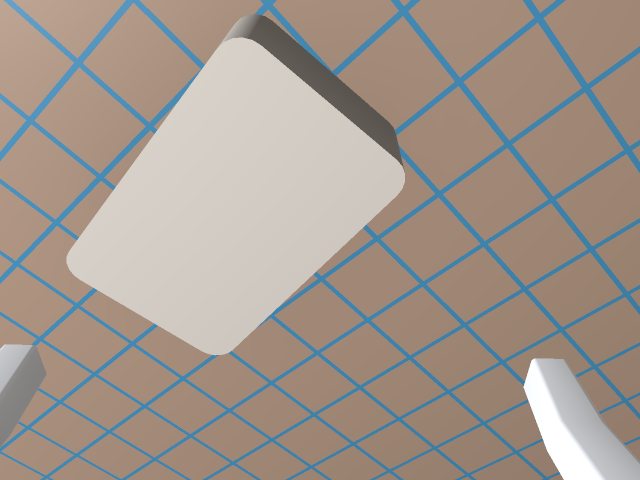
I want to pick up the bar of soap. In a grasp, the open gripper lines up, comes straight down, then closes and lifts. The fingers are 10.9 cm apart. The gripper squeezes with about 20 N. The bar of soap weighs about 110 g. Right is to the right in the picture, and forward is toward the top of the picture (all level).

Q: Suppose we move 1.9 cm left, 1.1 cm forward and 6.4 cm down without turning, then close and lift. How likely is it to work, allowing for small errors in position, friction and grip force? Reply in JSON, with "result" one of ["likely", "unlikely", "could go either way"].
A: {"result": "likely"}

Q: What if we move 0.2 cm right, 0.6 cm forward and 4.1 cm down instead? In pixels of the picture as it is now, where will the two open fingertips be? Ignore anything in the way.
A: (107, 241) and (496, 250)

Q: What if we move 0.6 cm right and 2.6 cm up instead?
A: (9, 461) and (598, 479)
